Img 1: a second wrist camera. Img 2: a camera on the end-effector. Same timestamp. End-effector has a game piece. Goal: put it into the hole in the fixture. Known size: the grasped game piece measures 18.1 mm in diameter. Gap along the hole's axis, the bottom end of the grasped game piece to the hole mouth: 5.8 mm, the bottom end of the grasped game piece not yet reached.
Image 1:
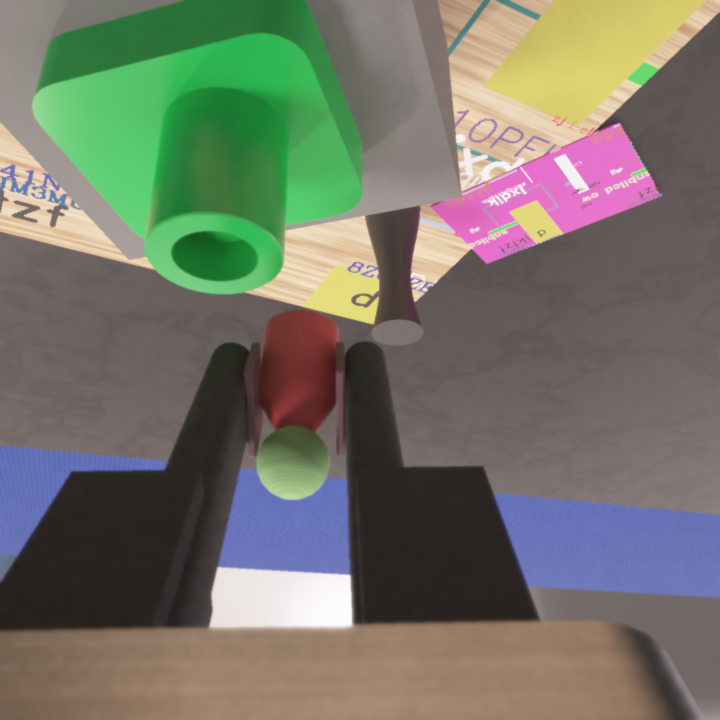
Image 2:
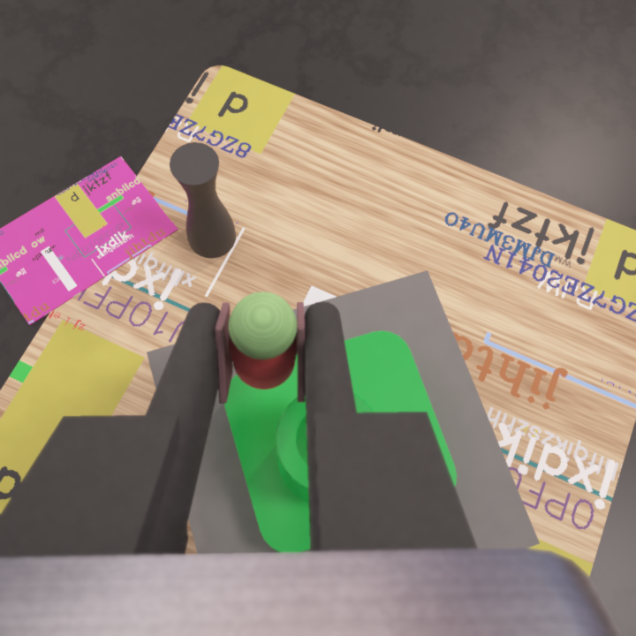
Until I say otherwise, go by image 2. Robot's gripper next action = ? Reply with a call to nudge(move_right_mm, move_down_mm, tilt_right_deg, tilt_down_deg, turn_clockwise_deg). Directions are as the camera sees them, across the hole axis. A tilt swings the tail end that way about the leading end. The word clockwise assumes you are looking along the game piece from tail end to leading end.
nudge(19.0, 22.0, -2, -4, 0)
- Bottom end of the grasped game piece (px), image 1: (301, 329)
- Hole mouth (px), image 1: (215, 257)
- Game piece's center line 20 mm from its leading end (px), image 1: (297, 401)
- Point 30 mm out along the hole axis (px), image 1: (204, 376)
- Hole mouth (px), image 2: (329, 438)
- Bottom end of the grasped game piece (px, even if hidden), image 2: (264, 359)
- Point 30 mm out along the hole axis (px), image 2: (335, 417)
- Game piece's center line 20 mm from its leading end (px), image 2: (263, 341)
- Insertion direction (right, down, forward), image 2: [-0.03, 0.34, 0.94]
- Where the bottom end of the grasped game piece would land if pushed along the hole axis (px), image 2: (265, 364)
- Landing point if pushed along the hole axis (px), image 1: (302, 310)
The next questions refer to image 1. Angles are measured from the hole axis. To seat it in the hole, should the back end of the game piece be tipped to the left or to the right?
right
